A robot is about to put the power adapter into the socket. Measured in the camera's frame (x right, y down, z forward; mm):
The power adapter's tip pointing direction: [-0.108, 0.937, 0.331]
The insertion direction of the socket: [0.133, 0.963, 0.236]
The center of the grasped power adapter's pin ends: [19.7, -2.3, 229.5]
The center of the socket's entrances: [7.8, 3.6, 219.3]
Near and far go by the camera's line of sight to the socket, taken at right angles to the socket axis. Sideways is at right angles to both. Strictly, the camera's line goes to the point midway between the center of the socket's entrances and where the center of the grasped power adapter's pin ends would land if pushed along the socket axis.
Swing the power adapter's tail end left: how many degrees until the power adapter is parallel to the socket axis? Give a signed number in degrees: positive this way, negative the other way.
14.0
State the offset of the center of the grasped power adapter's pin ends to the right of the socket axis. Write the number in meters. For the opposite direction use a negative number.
0.0119
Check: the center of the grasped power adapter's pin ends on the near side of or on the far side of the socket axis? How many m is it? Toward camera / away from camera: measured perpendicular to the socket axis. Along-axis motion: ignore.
0.0116 m to the far side
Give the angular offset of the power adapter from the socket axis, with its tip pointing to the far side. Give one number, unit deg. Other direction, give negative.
5.4
